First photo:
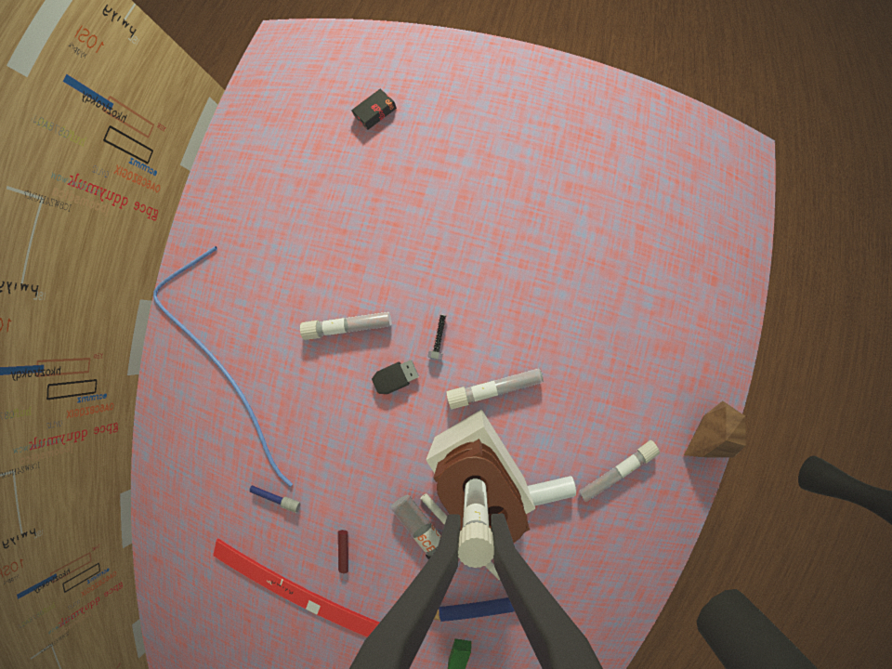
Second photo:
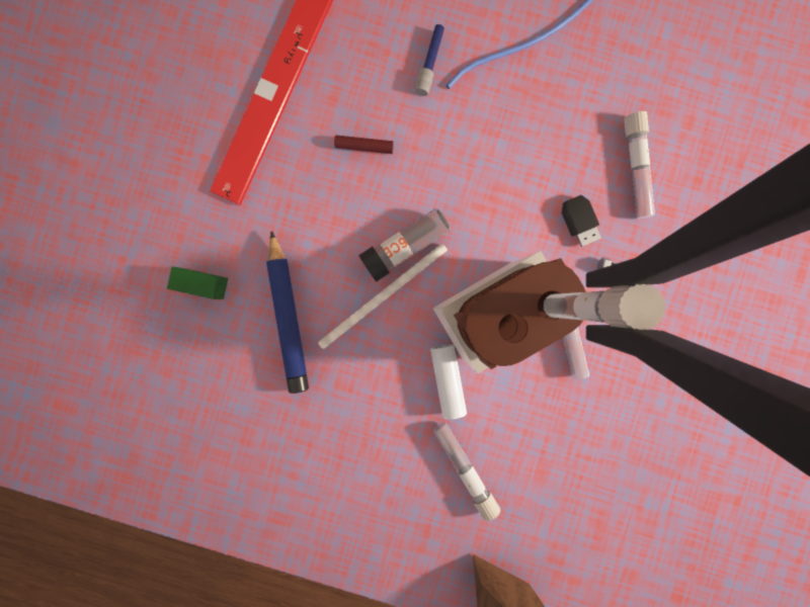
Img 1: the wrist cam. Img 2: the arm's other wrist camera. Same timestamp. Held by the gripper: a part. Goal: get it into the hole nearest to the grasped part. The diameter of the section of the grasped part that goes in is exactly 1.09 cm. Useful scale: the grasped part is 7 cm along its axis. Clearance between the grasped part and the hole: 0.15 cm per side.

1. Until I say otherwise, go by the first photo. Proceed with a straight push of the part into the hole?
Yes. It's lined up and straight, so push it straight in.
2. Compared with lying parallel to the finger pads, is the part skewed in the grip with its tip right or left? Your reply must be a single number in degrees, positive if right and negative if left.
0.0
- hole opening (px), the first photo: (475, 487)
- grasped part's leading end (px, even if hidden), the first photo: (475, 487)
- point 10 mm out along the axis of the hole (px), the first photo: (475, 493)
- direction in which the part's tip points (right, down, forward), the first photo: [0.07, 0.01, 1.00]
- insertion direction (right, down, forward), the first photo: [0.07, 0.01, 1.00]
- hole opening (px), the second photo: (552, 305)
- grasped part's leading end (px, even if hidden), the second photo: (554, 305)
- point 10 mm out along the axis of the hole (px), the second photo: (560, 305)
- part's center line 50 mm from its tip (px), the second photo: (608, 306)
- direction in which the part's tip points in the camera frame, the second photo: [0.00, 0.00, 1.00]
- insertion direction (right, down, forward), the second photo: [0.00, 0.00, 1.00]
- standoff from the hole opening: 2 mm
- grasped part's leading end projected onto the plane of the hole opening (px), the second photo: (552, 305)
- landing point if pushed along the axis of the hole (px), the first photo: (475, 486)
